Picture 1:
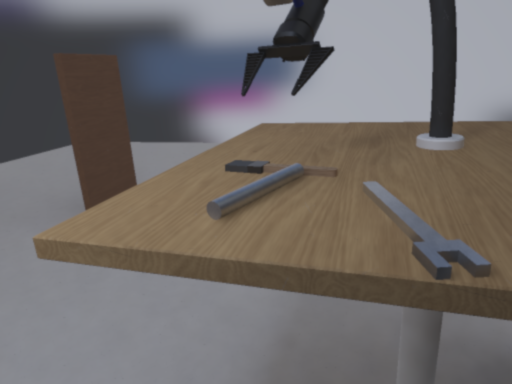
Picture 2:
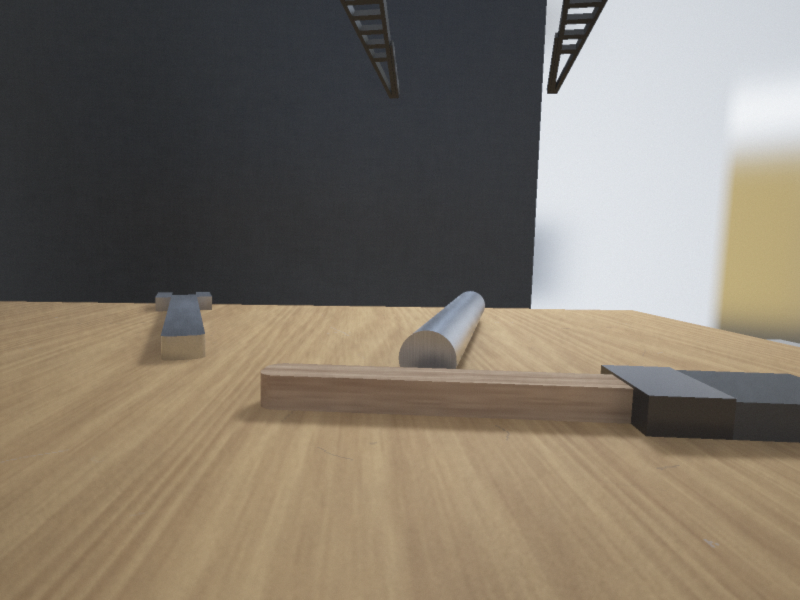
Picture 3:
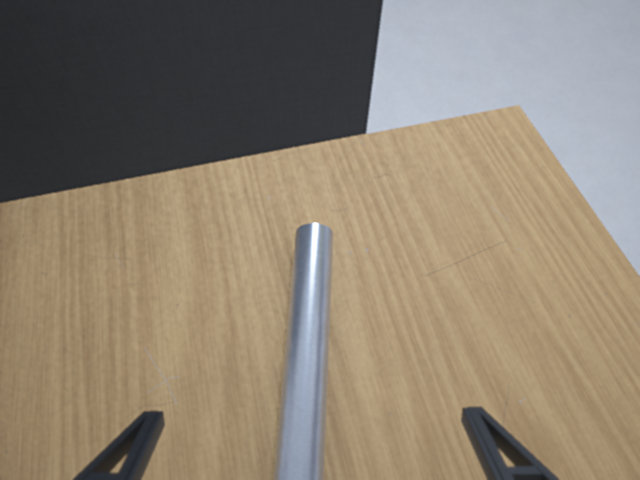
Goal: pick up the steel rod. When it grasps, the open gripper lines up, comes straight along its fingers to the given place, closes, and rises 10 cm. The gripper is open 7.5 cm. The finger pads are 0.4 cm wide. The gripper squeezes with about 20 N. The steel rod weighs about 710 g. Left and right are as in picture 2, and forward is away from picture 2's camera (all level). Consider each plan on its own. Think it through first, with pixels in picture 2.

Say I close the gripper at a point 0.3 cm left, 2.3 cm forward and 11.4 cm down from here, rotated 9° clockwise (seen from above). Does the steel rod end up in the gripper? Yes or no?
Open fingertips: (392, 304) and (518, 312)
Their height above the table: 2.2 cm
Way in: clear.
The fingers overlap it by 0.5 cm from their tips.
They meet a corner or a slope.
That's too steep for friction to hold.
Answer: No

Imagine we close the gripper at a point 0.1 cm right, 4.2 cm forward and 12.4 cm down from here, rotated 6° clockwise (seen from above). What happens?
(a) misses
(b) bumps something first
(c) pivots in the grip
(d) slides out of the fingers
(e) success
Open fingertips: (398, 317) and (516, 324)
Their height above the table: 1.2 cm
Way in: clear.
The fingers overlap it by 2.0 cm from their tips.
Width at the pads: 2.3 cm
Once gripped, the pads press on it head-on.
Weight: about 710 g
Center of mass: (456, 323)
The pads can hold that.
Answer: e

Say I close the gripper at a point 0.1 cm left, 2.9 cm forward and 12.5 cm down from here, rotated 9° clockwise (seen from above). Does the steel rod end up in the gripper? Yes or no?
Open fingertips: (395, 321) and (517, 330)
Their height above the table: 1.1 cm
Way in: clear.
The fingers overlap it by 2.2 cm from their tips.
Width at the pads: 2.3 cm
Once gripped, the pads press on it about 10° from head-on.
Weight: about 710 g
Center of mass: (456, 323)
The pads can hold that.
Answer: Yes

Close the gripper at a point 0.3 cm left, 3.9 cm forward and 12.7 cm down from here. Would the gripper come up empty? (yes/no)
Open fingertips: (389, 322) and (510, 328)
Their height above the table: 1.0 cm
Way in: clear.
The fingers overlap it by 2.4 cm from their tips.
Width at the pads: 2.3 cm
Once gripped, the pads press on it about 5° from head-on.
Weight: about 710 g
Center of mass: (456, 323)
The pads can hold that.
Answer: no

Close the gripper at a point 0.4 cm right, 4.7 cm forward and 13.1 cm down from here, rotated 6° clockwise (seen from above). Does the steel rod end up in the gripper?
Open fingertips: (402, 326) and (519, 334)
Their height above the table: 0.6 cm
Way in: clear.
The fingers overlap it by 3.0 cm from their tips.
Width at the pads: 2.3 cm
Once gripped, the pads press on it head-on.
Weight: about 710 g
Center of mass: (456, 323)
The pads can hold that.
Answer: Yes

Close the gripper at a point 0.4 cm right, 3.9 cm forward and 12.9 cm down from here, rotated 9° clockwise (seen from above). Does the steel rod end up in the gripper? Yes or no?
Open fingertips: (403, 324) and (522, 333)
Their height above the table: 0.8 cm
Way in: clear.
The fingers overlap it by 2.7 cm from their tips.
Width at the pads: 2.4 cm
Once gripped, the pads press on it about 10° from head-on.
Weight: about 710 g
Center of mass: (456, 323)
The pads can hold that.
Answer: Yes
